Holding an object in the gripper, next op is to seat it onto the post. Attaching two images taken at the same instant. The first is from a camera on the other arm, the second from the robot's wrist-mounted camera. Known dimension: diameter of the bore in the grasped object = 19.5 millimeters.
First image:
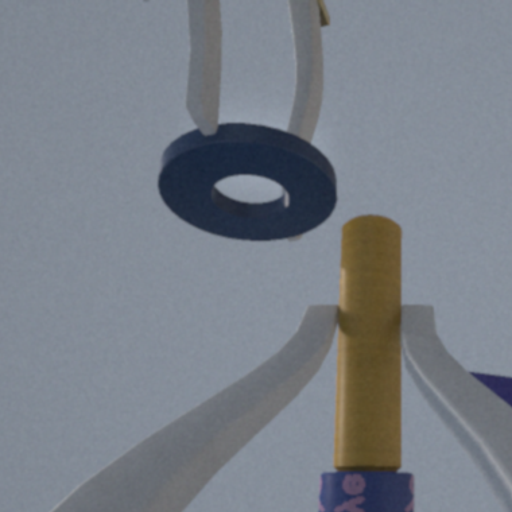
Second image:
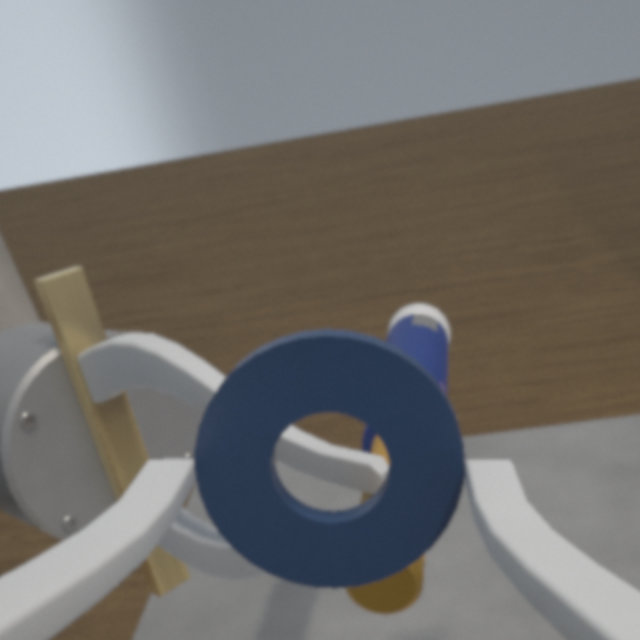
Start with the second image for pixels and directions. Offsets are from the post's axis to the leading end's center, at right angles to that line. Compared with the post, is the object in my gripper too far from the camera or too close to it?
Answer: It's too close to the camera.
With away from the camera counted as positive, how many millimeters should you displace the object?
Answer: 28.2 mm
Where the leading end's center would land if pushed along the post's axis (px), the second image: (337, 441)
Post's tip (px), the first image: (371, 225)
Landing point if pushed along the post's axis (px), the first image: (248, 222)
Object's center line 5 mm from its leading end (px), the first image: (251, 182)
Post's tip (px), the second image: (382, 585)
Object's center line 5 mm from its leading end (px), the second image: (330, 468)
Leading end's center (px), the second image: (332, 458)
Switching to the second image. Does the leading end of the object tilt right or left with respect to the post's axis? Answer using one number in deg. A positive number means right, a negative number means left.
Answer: -3
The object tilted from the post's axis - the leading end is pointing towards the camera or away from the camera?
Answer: Away
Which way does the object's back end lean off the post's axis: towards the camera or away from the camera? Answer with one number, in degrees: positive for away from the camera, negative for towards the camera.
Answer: -6
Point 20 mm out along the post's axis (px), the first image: (373, 157)
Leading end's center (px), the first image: (250, 198)
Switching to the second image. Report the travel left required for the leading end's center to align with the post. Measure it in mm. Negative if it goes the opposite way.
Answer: -13.7
